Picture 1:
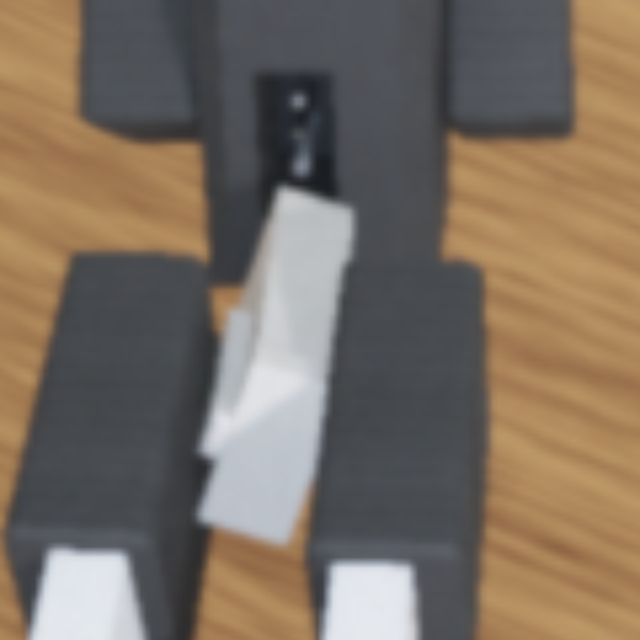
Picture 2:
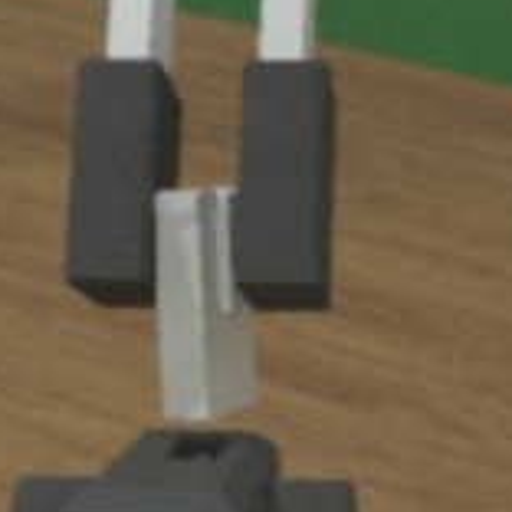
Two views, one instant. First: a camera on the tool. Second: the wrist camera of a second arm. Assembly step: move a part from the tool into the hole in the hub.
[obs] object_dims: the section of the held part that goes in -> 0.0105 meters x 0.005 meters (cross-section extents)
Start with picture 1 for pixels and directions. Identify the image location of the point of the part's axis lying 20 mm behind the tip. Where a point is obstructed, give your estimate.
(273, 428)

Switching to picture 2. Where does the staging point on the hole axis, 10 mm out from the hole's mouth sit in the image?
(197, 347)

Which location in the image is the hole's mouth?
(197, 448)

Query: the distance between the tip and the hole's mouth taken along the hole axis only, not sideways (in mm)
2.2 mm

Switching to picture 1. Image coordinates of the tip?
(294, 261)

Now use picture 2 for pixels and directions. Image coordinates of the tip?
(211, 413)

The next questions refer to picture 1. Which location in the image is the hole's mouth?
(296, 144)

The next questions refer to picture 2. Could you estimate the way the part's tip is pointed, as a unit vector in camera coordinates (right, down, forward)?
[0.04, 1.00, 0.04]

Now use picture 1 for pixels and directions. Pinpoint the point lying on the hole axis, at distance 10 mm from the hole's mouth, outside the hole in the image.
(277, 217)

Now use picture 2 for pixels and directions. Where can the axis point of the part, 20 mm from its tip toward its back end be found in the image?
(200, 219)

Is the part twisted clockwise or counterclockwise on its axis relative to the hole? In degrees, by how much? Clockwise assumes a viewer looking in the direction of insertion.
clockwise, 20 degrees

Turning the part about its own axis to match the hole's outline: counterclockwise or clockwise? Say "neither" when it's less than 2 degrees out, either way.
counterclockwise

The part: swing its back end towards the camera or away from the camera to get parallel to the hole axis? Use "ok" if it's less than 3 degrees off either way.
ok

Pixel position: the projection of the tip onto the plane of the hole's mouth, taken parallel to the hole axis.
(211, 434)

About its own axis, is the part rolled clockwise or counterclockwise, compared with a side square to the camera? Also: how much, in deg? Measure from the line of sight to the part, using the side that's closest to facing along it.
clockwise, 29 degrees

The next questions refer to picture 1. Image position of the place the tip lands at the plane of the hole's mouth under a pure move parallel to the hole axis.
(297, 245)

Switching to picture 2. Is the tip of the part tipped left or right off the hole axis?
right

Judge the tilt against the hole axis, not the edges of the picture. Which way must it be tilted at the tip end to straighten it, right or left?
left

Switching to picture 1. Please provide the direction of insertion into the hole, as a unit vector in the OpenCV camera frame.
[0.01, -0.34, 0.94]

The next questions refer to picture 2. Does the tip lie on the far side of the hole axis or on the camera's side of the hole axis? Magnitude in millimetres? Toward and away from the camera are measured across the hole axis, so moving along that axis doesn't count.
far side, 7.6 mm

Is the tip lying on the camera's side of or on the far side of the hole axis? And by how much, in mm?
far side, 7.6 mm

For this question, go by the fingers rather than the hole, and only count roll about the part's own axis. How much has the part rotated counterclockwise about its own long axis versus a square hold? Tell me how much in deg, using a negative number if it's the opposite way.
-20

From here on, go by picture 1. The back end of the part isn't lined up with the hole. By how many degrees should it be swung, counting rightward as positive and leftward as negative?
-3°

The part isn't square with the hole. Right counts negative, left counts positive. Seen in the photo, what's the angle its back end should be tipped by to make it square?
3°

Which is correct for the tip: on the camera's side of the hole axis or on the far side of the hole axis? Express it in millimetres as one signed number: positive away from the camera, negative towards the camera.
7.5

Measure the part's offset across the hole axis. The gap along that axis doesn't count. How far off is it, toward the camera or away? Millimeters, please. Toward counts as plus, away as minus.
-7.5 mm
